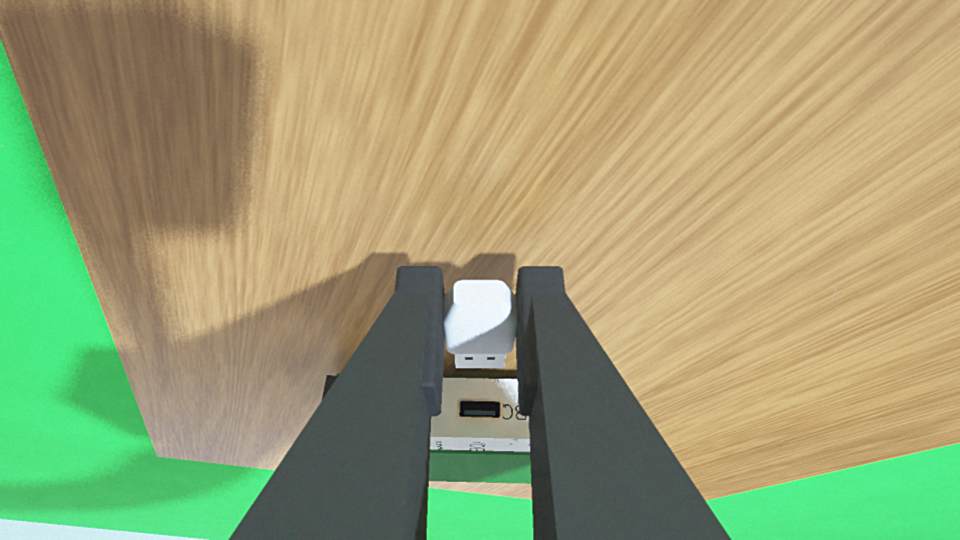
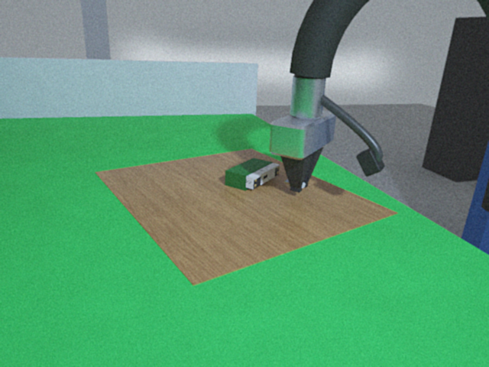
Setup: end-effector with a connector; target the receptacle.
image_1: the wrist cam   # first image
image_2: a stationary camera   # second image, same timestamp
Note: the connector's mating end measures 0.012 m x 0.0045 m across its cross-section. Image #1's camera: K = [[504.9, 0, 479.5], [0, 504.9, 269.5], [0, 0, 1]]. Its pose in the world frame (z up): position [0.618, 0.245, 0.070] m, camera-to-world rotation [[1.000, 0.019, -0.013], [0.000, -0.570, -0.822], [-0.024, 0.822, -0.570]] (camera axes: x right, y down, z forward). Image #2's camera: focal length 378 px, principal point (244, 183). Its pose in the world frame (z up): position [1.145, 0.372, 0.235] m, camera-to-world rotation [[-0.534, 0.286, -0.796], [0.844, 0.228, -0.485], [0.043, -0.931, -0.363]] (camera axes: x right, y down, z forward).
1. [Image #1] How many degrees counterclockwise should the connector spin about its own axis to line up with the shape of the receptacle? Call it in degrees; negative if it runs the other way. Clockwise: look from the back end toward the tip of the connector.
-1

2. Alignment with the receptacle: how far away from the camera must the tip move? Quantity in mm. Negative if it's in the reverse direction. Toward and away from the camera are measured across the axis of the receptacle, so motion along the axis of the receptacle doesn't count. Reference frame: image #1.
1

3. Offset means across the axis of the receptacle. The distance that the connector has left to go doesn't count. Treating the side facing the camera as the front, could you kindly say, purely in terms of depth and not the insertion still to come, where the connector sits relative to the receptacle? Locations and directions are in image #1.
In front of it

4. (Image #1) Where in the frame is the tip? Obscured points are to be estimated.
(479, 359)

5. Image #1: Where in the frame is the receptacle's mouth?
(479, 409)

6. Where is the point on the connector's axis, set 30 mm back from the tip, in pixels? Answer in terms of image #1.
(479, 296)

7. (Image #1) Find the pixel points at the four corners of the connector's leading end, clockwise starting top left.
(456, 351), (503, 351), (504, 368), (455, 368)

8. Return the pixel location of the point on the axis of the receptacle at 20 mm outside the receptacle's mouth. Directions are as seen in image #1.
(479, 384)

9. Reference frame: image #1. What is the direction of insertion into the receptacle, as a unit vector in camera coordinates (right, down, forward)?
[0.00, 0.57, 0.82]

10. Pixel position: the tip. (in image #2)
(286, 181)

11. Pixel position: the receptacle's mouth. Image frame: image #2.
(265, 176)

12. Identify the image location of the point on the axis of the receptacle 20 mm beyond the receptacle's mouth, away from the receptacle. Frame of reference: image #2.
(275, 179)

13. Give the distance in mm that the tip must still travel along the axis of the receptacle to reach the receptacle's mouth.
39 mm

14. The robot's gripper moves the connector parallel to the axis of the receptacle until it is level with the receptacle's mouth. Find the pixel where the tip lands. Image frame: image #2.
(265, 176)

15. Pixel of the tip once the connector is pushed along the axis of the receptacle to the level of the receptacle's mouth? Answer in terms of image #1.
(479, 412)

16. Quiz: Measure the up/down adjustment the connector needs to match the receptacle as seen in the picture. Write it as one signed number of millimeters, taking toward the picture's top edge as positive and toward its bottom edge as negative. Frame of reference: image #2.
-1 mm

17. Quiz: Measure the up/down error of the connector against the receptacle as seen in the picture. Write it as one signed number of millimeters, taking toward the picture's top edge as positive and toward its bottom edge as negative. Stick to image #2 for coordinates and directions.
+1 mm
